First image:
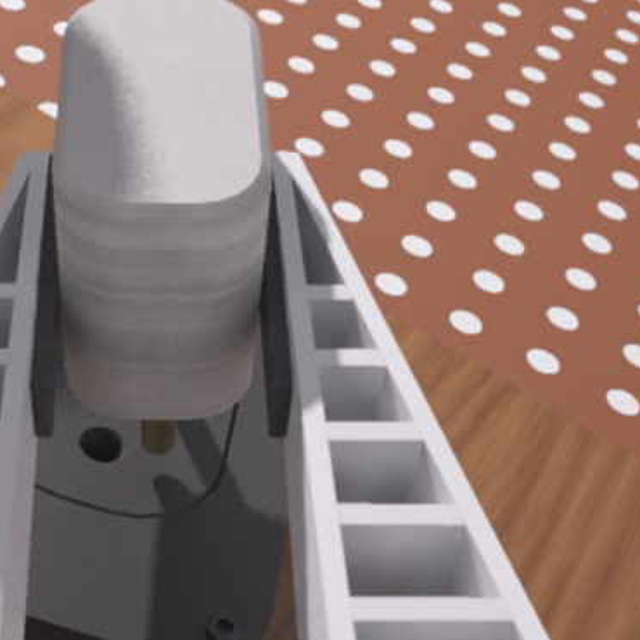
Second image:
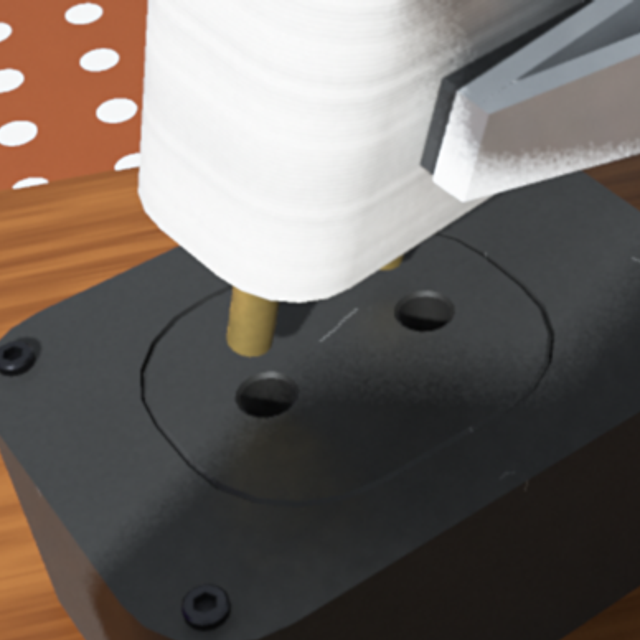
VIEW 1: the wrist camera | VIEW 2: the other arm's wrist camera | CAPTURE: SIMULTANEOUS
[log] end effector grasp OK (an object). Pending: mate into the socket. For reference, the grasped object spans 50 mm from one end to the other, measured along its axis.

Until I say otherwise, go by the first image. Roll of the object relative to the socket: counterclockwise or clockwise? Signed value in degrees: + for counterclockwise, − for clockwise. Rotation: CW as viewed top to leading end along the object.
12.4
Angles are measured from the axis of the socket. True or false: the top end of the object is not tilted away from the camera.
True
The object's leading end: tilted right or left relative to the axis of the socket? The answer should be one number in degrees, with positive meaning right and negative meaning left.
10.2
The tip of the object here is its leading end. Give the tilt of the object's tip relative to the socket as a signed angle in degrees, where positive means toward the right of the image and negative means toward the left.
+10.2°
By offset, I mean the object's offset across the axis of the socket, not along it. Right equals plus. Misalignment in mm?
4.6 mm
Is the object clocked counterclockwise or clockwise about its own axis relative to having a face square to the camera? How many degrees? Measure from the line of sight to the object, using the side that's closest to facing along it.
0.8° counterclockwise
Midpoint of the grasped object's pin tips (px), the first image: [157, 384]
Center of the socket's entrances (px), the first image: [118, 394]
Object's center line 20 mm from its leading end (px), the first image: [159, 281]
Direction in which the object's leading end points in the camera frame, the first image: [-0.01, 0.71, 0.71]
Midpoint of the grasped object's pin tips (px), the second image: [318, 299]
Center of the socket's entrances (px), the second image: [347, 351]
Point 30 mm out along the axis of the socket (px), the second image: [321, 93]
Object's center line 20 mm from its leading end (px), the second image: [349, 140]
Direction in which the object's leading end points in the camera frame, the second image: [-0.18, 0.64, 0.75]
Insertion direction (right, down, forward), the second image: [0.05, 0.69, 0.73]
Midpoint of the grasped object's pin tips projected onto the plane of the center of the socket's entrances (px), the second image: [321, 327]
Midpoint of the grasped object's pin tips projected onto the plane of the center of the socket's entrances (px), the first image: [151, 404]
